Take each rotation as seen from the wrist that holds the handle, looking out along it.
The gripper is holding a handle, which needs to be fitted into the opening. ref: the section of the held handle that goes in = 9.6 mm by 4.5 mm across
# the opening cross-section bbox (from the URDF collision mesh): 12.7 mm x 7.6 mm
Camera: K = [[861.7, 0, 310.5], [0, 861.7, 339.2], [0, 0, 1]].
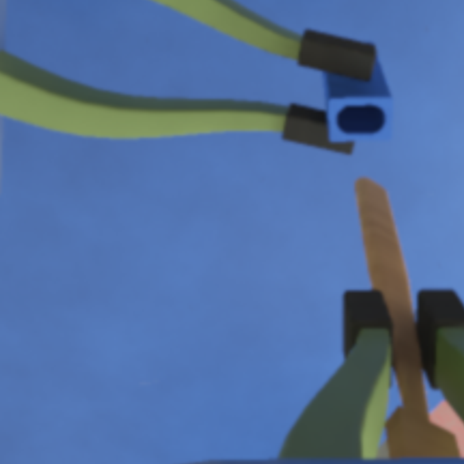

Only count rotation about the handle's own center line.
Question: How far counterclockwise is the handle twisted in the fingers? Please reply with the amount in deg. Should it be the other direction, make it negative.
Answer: -31.5
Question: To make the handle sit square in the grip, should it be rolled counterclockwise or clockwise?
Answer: Counterclockwise
